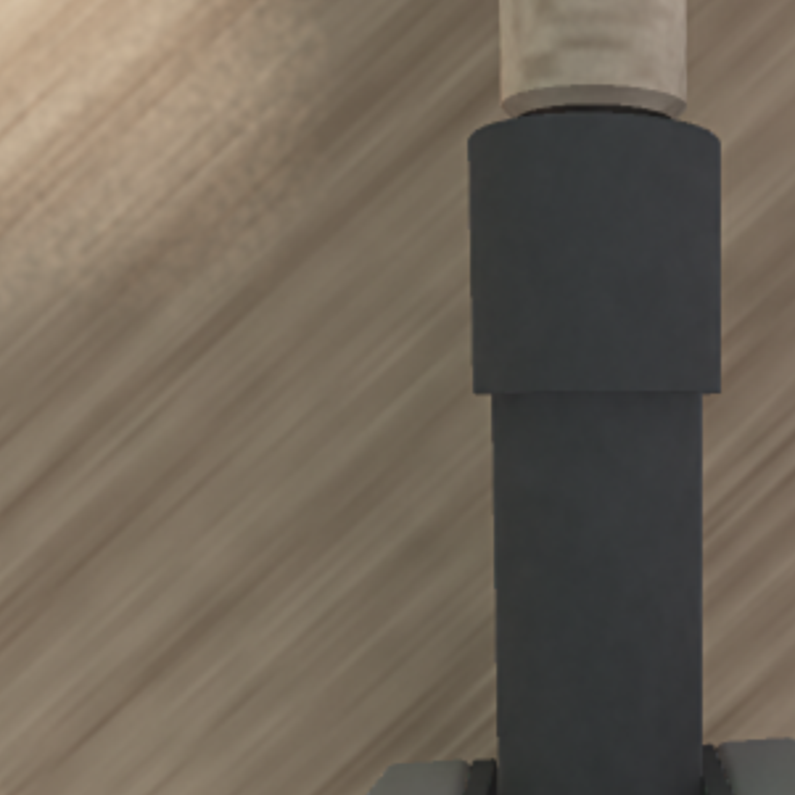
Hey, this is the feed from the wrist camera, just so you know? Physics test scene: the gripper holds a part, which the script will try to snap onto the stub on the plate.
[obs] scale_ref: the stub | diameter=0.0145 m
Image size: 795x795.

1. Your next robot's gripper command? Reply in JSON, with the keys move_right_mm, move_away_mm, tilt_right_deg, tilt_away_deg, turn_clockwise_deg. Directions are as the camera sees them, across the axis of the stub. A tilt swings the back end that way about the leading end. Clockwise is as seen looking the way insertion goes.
{"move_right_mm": 0.0, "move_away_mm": 0.1, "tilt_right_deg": 0, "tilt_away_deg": 0, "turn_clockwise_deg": 0}
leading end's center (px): x=594, y=140
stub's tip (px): x=594, y=121
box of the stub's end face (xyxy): [516, 103, 672, 137]
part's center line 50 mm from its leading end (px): x=600, y=765
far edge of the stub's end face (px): x=594, y=137
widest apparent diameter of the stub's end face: 157 px
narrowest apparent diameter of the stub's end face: 34 px
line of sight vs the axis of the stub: 78°
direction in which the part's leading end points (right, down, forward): [0.00, -0.99, -0.11]
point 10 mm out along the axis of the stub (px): x=596, y=252
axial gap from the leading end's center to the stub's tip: 0.14 cm
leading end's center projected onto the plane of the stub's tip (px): x=594, y=121
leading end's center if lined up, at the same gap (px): x=594, y=140
